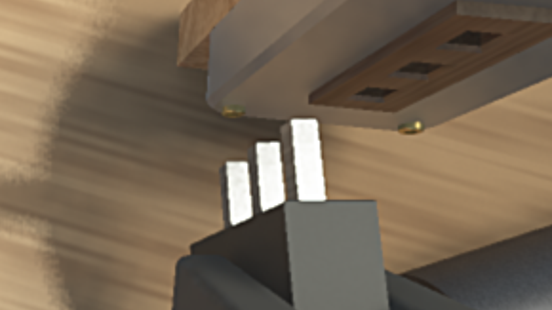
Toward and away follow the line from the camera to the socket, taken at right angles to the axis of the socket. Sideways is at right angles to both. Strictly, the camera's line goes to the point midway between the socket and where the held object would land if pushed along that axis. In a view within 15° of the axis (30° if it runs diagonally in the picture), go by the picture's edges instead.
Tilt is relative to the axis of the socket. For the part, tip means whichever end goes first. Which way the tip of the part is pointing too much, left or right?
It points too much to the left.
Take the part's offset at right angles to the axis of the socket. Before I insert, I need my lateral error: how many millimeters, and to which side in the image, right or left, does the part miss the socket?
22.1 mm, left
